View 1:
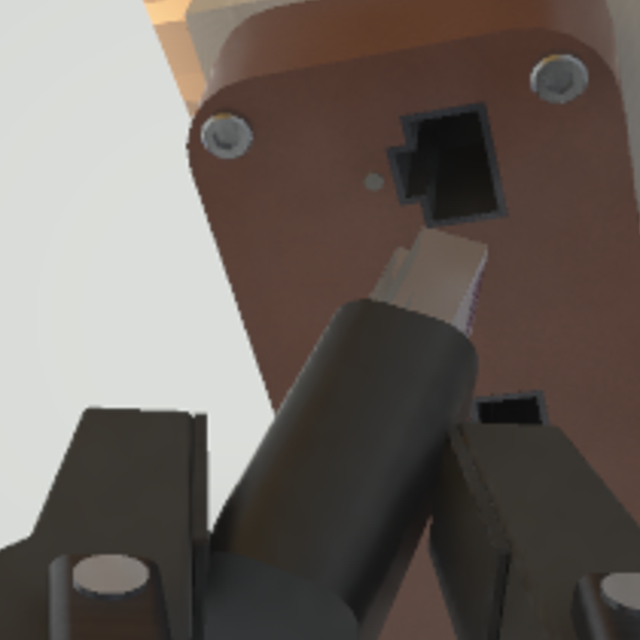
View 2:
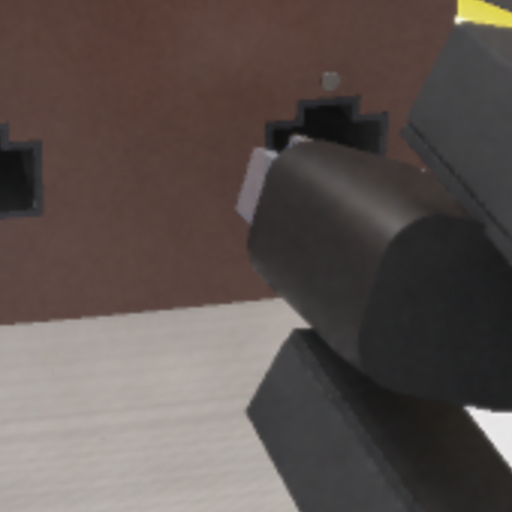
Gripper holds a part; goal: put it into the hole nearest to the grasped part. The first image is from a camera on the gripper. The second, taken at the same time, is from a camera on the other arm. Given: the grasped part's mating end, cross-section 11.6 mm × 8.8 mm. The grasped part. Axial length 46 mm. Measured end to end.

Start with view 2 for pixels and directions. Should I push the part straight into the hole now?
Not yet. Tilt the part's rear end 14° down in the image, pivoting on its tip. Turn it 20° counterclockwise, as seen from its rear end. Shift the part 6.3 mm right and 1.4 mm down in the image. Then push it straight in.
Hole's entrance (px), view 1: (454, 167)
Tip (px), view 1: (448, 279)
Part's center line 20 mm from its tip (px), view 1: (382, 411)
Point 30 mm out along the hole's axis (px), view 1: (440, 345)
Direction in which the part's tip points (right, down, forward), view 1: [0.39, -0.61, 0.69]
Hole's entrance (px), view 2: (326, 154)
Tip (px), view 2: (298, 192)
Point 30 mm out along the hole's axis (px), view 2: (422, 290)
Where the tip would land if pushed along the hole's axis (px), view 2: (269, 147)
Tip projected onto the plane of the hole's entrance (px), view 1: (453, 220)
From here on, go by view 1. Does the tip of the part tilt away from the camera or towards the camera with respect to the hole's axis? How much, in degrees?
4° towards
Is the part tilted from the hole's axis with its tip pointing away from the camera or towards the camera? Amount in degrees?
4° towards
